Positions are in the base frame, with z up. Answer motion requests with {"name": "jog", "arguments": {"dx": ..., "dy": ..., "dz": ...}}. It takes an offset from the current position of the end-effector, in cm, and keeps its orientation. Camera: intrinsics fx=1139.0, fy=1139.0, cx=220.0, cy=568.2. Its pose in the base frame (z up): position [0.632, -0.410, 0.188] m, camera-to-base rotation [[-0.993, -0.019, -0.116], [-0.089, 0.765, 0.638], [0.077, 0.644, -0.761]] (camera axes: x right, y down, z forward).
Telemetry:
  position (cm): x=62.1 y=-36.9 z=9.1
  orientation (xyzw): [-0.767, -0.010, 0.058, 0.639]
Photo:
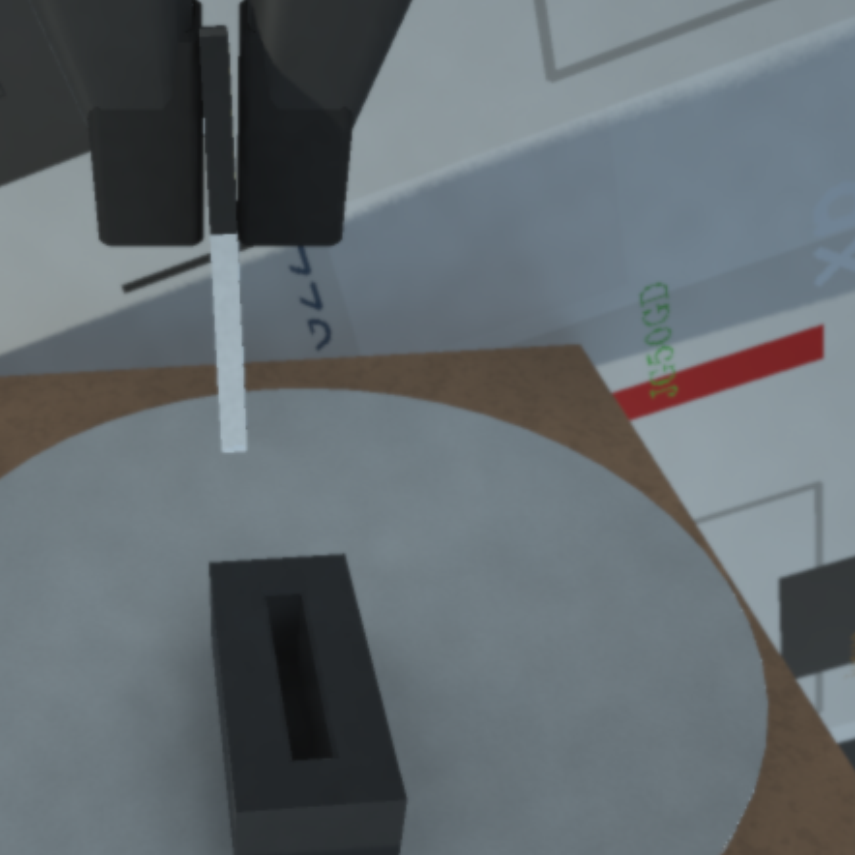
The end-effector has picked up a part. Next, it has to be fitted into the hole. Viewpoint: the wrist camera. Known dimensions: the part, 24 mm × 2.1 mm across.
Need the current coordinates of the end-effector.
x=62.1 y=-36.9 z=9.1
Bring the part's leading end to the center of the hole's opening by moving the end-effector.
{"name": "jog", "arguments": {"dx": -1.1, "dy": 3.4, "dz": -0.2}}
